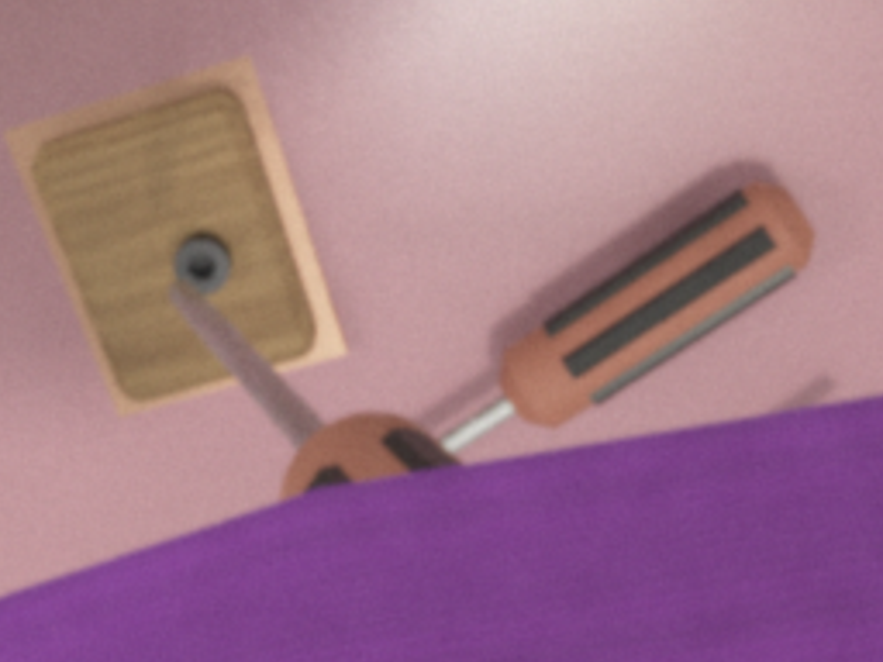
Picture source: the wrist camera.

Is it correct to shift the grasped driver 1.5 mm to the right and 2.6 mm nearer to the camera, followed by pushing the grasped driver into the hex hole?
No. That move goes the wrong way. Swing the grasped driver's tail end 13° to the left and 12° further from the camera, pivoting on its leading end. Move the grasped driver 1.5 mm to the right and 2.6 mm further from the camera. Then guide it straight in.
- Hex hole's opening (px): (201, 268)
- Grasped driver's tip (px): (181, 292)
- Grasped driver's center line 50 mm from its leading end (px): (278, 400)
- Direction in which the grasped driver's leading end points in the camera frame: [-0.29, -0.34, 0.89]
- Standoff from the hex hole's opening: 18.3 mm
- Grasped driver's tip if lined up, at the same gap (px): (187, 315)
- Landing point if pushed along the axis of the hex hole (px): (195, 246)
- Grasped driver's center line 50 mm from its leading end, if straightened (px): (124, 469)
